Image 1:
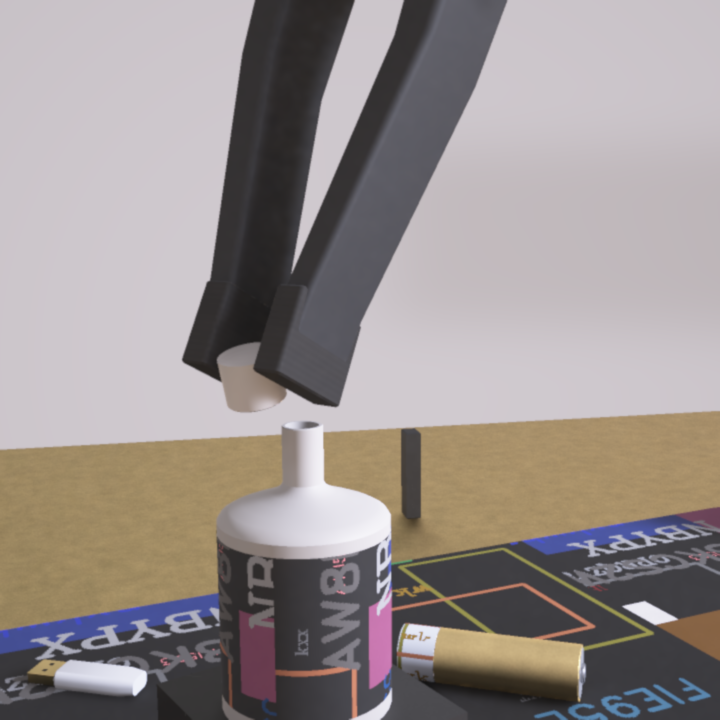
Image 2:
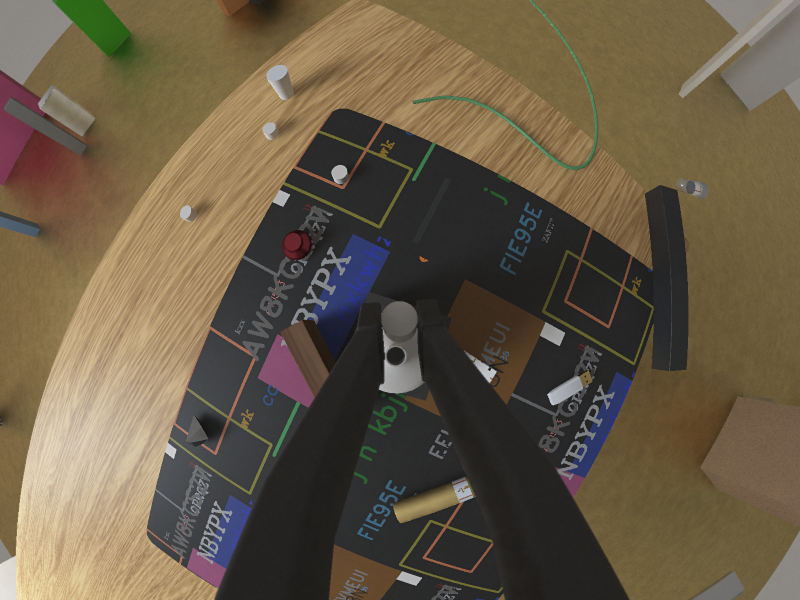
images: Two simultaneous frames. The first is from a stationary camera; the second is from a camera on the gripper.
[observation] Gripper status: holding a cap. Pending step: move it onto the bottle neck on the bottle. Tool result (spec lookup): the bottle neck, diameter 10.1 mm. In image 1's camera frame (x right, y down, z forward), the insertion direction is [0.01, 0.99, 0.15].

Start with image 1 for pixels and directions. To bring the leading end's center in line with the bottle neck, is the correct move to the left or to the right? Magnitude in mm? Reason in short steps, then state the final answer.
Leading end at (257, 399), bottle neck at (302, 425)
Gap along the axis ≈ 8.2 mm
Pushed straight on, it lands at (258, 434)
Its miss has a component of 44.2 px to the left
Scale that way ≈ 4.19 px/mm
Offset = 44.2 / 4.19 = 10.5 mm
Answer: 10.5 mm right
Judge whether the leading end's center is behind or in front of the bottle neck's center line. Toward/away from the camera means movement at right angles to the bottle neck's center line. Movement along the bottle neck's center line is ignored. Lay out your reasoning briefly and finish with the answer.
Leading end at (257, 399), bottle neck at (302, 425)
Gap along the axis ≈ 8.2 mm
Pushed straight on, it lands at (258, 434)
Its miss has a component of 7.9 px toward the viewer
Scale that way ≈ 0.94 px/mm
Offset = 7.9 / 0.94 = 8.4 mm
Answer: in front
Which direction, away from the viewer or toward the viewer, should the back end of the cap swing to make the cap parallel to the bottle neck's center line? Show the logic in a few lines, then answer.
If it were straight, the cap would be seen about 79° from end-on
It's seen about 67° from end-on
Its back end leans 79 - 67 = 12° toward the viewer, so its leading end points away from the viewer
Answer: away
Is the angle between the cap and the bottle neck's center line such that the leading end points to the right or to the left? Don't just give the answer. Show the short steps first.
Leading end at (257, 399)
10 mm back along its center line: (248, 360)
If it were straight, that would be at (256, 357)
The difference has a component of 7.0 px to the left
At about 4.35 px/mm, that's 7.0 / 4.35 = 1.6 mm
Its back end leans asin(1.6 / 10) = 9° that way, so its leading end points to the right
Answer: right
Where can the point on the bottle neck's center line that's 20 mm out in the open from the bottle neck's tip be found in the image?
(300, 343)
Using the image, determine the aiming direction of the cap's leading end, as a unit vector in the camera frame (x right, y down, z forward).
[0.15, 0.92, 0.36]
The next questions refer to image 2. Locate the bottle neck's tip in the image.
(395, 356)
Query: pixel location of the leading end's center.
(400, 326)
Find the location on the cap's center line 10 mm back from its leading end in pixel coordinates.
(399, 319)
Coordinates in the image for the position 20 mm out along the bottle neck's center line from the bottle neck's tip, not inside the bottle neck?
(395, 360)
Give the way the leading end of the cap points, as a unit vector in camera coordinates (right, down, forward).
[0.03, 0.34, 0.94]
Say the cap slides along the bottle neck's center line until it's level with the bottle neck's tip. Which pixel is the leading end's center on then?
(400, 326)
